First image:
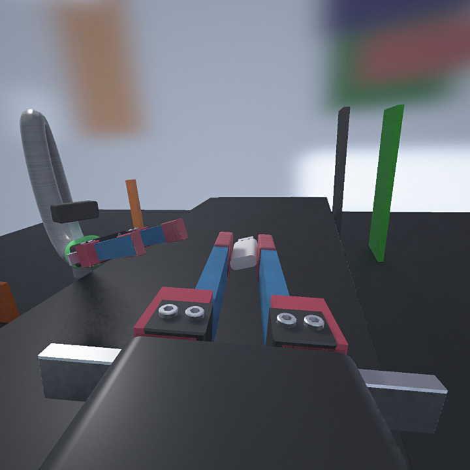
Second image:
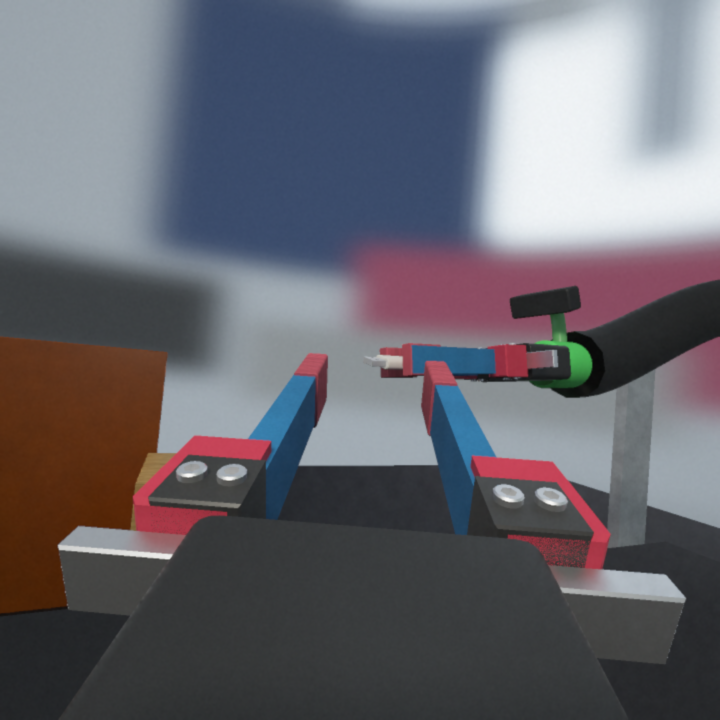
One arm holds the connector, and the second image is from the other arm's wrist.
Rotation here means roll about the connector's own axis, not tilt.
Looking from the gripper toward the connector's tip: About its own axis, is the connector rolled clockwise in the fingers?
no
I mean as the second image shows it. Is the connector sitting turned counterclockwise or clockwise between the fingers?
clockwise
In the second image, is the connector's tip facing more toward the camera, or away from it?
toward
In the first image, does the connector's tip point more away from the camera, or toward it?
away
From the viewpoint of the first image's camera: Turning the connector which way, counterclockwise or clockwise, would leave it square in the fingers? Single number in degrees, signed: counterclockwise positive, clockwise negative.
-17
